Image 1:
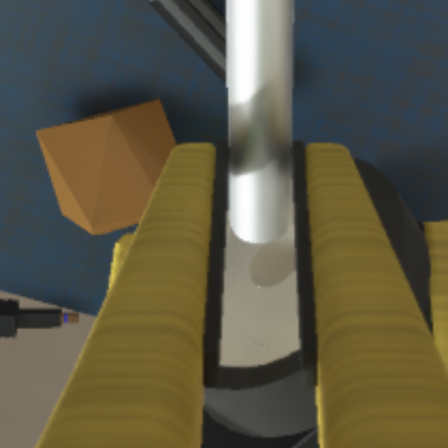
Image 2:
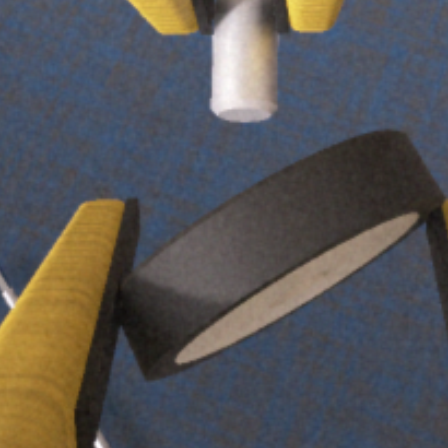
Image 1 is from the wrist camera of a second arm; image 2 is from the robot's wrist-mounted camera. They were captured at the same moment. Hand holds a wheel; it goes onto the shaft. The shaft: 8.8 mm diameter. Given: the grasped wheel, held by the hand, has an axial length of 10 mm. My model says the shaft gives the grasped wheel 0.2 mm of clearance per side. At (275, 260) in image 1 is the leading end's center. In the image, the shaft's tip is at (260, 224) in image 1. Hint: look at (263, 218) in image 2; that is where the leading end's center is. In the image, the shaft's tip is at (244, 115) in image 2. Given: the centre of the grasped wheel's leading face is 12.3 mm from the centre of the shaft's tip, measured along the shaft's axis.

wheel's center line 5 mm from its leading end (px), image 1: (290, 281)
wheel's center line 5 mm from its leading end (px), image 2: (282, 253)
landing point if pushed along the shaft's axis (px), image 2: (264, 124)
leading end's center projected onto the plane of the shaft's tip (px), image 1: (275, 199)
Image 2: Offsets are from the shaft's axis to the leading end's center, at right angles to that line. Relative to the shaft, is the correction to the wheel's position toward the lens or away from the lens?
Toward the lens
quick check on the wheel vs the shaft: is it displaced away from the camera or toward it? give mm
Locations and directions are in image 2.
away from the camera, 4.7 mm
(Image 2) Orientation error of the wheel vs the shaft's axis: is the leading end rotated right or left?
left
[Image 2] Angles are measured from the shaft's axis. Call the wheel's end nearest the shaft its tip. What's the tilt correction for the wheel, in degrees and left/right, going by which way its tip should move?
29° right
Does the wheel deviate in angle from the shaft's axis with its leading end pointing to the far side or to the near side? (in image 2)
far side
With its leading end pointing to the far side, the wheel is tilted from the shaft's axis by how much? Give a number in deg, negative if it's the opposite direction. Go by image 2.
2
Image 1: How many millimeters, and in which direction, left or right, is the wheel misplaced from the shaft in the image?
2.3 mm, right
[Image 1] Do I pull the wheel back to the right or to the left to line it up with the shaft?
left
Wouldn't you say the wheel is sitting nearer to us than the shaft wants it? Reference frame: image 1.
No
